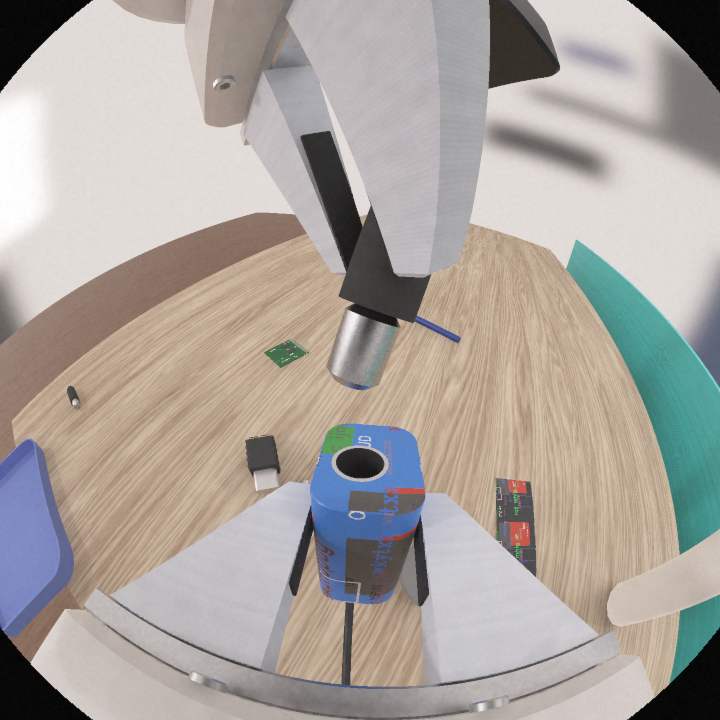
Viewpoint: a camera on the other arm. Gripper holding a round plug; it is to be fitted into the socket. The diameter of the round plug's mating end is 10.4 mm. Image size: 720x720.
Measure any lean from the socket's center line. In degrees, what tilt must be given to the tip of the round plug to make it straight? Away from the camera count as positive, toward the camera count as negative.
+5°

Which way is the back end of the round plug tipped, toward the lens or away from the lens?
Away from the lens

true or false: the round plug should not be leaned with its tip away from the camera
false

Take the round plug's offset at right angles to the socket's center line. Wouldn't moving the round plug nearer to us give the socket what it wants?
No

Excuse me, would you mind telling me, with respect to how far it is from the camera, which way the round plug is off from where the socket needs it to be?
Too near the camera

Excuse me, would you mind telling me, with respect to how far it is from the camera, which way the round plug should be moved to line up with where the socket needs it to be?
Farther from the camera

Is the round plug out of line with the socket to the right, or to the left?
left

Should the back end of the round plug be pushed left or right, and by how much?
Left, 16°
